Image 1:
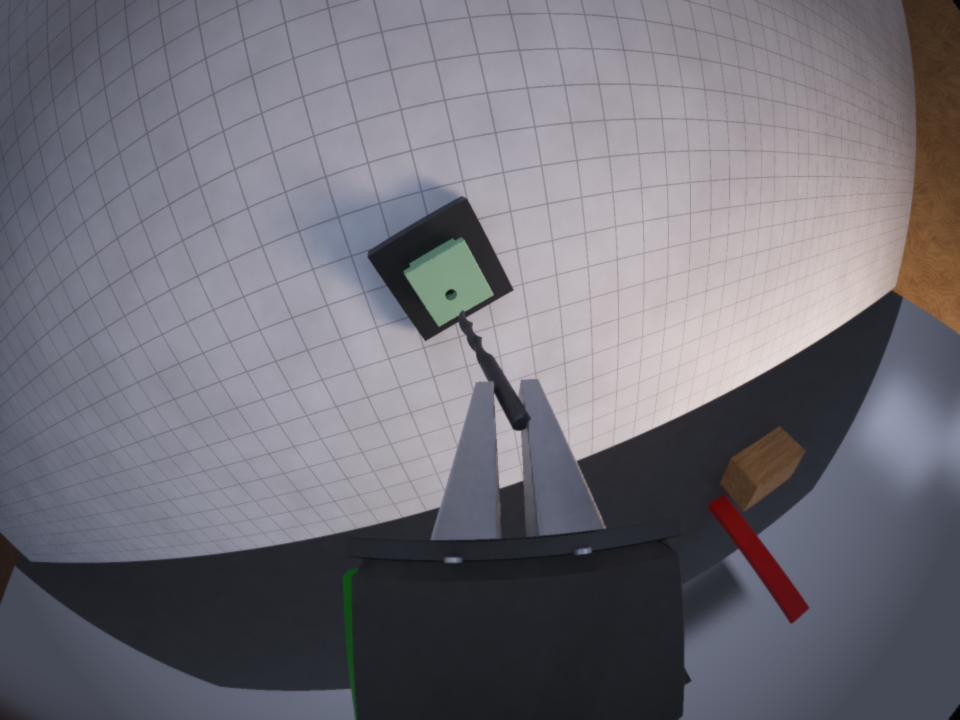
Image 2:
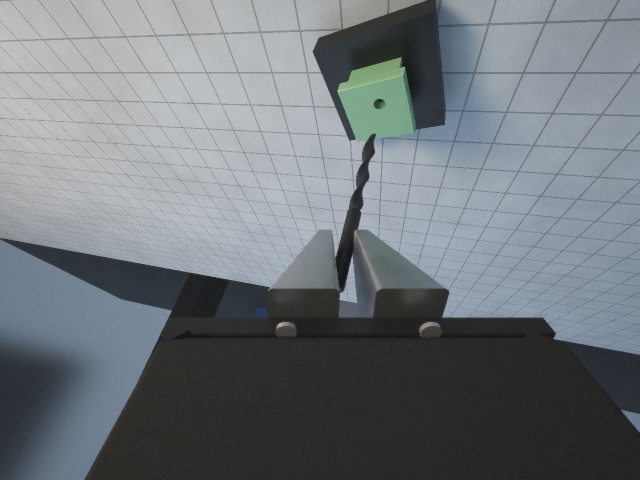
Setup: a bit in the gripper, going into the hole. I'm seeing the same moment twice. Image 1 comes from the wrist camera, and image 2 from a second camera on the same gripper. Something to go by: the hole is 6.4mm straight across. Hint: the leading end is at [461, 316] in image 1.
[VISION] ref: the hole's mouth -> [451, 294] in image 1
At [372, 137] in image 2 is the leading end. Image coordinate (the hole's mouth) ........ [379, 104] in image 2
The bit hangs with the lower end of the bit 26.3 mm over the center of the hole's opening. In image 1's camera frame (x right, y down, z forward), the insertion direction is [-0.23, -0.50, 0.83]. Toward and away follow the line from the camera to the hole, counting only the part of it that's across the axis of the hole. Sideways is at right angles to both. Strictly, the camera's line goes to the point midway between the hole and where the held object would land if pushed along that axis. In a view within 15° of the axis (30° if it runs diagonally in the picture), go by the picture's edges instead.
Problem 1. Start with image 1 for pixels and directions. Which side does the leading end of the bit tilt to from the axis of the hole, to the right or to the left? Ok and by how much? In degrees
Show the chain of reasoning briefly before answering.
Leading end at [461, 316]
50 mm back along its center line: [492, 370]
If it were straight, that would be at [490, 374]
The difference has a component of 3.1 px to the right
At about 2.87 px/mm, that's 3.1 / 2.87 = 1.1 mm
Its tail end leans asin(1.1 / 50) = 1° that way, so its leading end points to the left
Answer: 1° left

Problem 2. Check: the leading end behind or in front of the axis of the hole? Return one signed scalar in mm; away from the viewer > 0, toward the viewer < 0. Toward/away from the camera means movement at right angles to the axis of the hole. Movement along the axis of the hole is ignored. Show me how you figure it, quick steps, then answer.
Image 1: leading end at [461, 316], hole at [451, 294]
Image 2: leading end at [372, 137], hole at [379, 104]
Let g be the gap along the axis, d the offset away from image 1's camera, and s the offset to the right in image 1
s ≈ -0.2 mm
In image 1 it looks 11.0 mm out along the axis: 0.4 g + 0.92 d = 11.0
In image 2 it looks 15.1 mm out along the axis: 0.59 g - 0.75 d + 0.29 s = 15.1
Solving: g = 26.3 mm, d = 0.5 mm
Answer: 0.5
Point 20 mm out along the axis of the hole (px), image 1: [458, 309]
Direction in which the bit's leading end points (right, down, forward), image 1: [-0.24, -0.47, 0.85]
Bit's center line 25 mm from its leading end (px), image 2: [362, 176]
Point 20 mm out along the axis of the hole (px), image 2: [373, 129]
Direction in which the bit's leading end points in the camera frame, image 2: [0.24, -0.86, 0.44]
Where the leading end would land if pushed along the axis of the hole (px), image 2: [379, 103]
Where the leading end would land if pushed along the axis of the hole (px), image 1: [451, 295]
